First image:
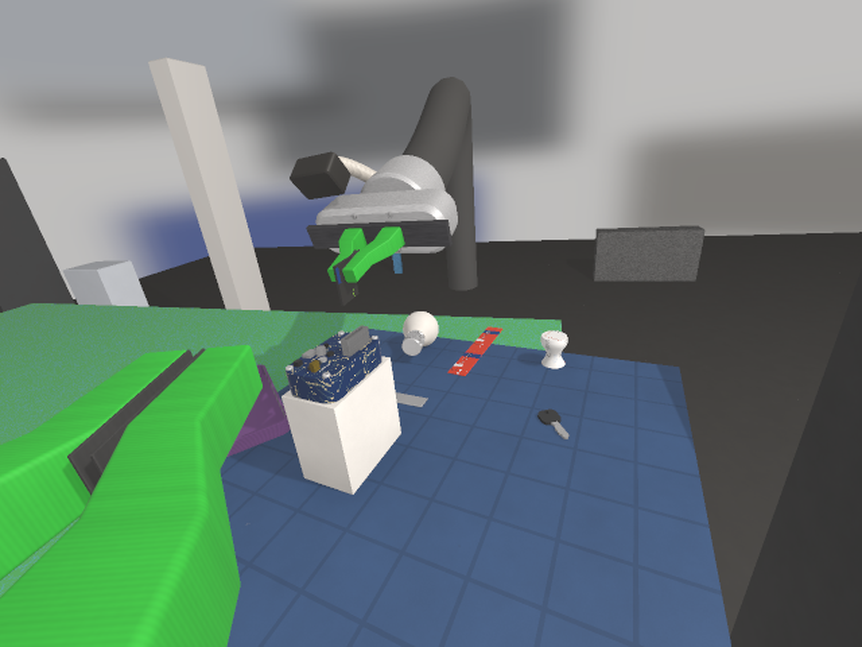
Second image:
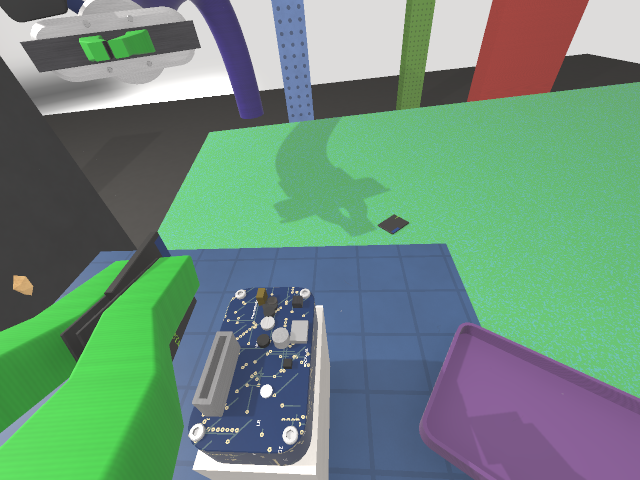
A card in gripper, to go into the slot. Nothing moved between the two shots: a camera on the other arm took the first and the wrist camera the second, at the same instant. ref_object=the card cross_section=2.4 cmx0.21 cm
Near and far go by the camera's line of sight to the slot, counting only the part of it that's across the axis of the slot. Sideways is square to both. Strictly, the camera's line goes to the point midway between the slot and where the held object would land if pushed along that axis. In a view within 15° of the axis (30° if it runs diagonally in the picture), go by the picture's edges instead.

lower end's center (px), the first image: (350, 299)
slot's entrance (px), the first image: (354, 332)
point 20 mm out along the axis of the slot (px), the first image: (350, 310)
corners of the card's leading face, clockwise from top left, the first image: (341, 306), (356, 293), (358, 293), (343, 306)
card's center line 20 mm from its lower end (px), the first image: (345, 276)
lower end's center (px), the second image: (182, 329)
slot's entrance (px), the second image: (213, 364)
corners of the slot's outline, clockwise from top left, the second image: (219, 335), (226, 335), (207, 398), (198, 398)
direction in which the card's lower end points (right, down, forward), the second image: [0.10, 0.79, 0.61]
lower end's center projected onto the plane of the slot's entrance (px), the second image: (211, 367)
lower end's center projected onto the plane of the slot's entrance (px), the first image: (356, 332)

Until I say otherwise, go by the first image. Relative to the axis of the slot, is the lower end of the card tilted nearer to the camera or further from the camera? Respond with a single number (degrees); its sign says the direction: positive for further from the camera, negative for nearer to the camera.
4

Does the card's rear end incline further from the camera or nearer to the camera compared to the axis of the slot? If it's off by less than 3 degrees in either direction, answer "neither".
nearer

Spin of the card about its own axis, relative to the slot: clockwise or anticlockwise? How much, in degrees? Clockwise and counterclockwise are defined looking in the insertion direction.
5 degrees anticlockwise

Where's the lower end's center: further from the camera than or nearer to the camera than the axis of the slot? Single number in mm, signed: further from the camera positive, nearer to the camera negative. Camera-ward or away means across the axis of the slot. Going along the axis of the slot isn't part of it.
0.5
